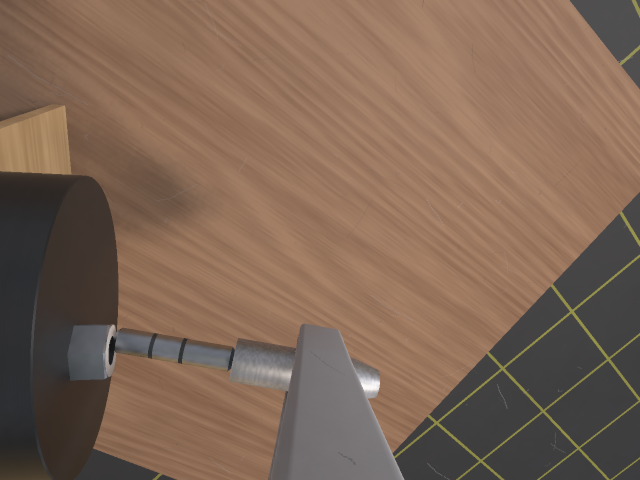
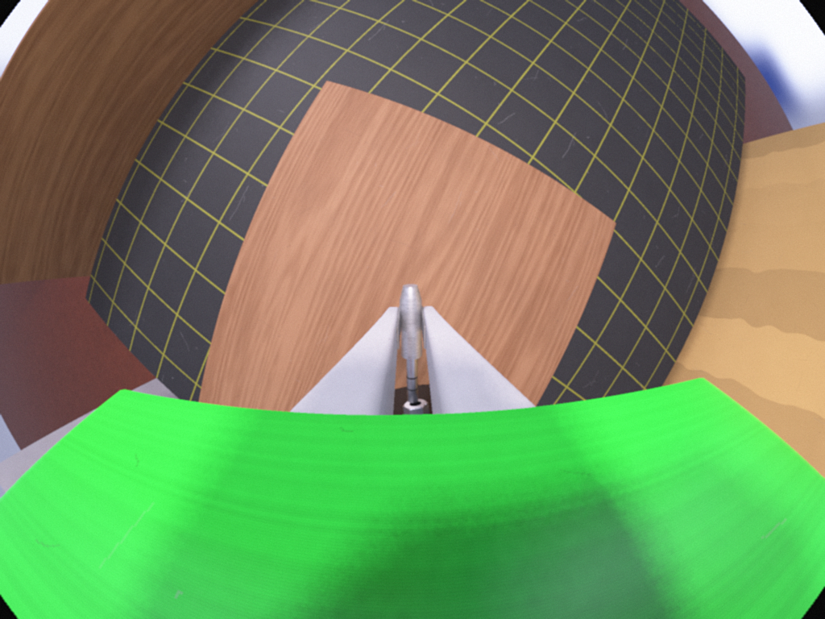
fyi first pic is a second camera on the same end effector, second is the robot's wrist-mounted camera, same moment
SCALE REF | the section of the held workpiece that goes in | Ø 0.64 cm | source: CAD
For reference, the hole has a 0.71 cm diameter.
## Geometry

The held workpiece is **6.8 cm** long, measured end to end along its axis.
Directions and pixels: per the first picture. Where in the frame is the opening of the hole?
(111, 350)

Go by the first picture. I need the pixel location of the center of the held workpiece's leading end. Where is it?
(115, 339)

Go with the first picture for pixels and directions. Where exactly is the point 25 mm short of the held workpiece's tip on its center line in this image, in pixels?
(214, 356)

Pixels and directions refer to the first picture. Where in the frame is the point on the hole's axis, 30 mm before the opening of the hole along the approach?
(234, 347)

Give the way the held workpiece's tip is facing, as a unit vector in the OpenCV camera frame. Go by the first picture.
[-0.98, -0.19, -0.09]

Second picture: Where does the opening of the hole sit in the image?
(415, 403)

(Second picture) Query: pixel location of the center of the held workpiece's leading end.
(412, 401)

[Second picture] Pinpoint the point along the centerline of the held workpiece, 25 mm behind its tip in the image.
(411, 363)

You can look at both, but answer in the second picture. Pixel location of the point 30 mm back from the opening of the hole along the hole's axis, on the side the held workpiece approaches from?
(407, 354)

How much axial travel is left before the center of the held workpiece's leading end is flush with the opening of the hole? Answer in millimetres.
1 mm

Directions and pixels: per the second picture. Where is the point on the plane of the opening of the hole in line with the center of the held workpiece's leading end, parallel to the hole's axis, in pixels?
(412, 402)

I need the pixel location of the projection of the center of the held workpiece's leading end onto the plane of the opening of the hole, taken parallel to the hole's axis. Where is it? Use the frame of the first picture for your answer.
(113, 339)

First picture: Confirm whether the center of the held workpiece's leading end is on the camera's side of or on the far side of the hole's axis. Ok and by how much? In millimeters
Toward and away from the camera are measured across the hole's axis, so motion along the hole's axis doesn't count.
2 mm to the far side

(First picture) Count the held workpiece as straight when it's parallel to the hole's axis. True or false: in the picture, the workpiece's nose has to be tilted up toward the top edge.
False

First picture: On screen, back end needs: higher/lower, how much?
Higher, 11°

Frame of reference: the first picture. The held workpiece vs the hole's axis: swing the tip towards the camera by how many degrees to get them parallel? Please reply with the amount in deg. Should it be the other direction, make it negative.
5

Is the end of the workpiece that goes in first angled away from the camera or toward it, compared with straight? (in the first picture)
away

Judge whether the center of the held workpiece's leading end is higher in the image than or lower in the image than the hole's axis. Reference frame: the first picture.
Higher

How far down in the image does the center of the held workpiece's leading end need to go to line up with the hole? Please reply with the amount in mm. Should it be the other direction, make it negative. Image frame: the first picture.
3
